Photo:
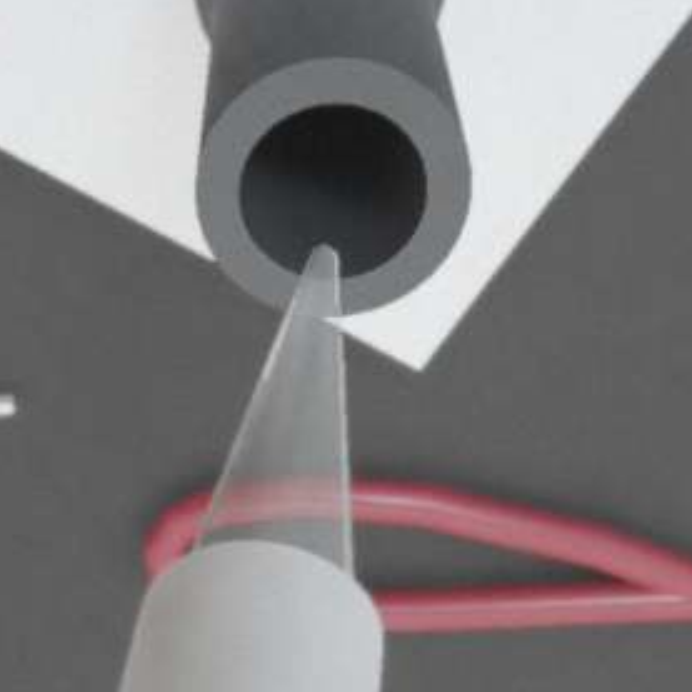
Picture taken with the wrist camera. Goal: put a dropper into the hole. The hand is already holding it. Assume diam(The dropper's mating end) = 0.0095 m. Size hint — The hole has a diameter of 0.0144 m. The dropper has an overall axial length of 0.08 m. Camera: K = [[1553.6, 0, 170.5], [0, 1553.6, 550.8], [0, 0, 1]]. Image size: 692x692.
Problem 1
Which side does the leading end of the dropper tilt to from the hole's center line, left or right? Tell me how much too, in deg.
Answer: Right, 6°

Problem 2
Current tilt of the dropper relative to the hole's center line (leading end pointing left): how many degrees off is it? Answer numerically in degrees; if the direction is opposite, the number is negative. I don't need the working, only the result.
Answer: -6

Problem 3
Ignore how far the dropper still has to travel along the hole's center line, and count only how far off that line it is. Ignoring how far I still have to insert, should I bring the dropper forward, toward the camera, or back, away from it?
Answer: I should bring it back.

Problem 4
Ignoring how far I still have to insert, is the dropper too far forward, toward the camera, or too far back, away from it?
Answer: It's too far forward.

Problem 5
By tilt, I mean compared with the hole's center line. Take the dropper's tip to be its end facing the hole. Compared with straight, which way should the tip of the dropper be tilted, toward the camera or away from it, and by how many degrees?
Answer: Away from the camera, 3°

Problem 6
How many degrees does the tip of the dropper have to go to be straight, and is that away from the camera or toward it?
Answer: 3°, away from the camera

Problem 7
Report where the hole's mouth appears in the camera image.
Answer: (332, 194)

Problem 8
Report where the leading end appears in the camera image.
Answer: (324, 257)

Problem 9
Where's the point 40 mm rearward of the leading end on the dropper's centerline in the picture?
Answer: (254, 664)

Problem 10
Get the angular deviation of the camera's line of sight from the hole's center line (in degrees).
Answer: 24°

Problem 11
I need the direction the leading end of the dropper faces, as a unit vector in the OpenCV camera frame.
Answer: [0.16, -0.64, 0.75]

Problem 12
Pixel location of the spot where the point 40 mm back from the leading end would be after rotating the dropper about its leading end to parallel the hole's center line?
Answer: (341, 630)

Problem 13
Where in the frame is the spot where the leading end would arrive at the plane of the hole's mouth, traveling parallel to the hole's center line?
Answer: (320, 173)
